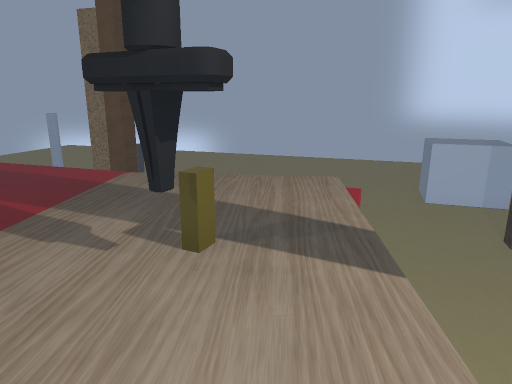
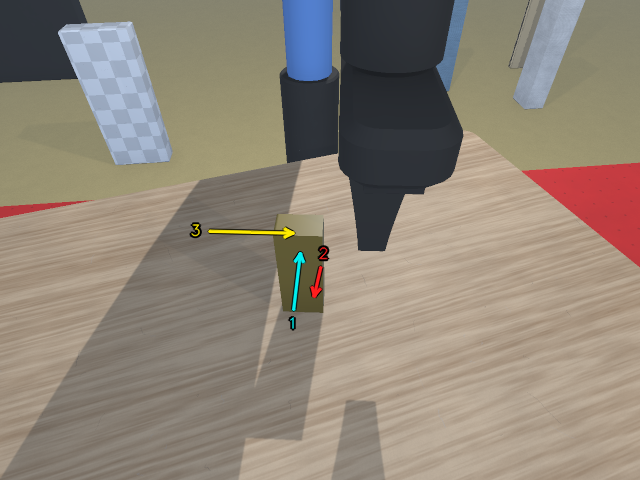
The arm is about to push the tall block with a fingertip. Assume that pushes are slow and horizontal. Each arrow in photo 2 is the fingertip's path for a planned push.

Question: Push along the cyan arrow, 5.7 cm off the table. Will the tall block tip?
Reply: Yes
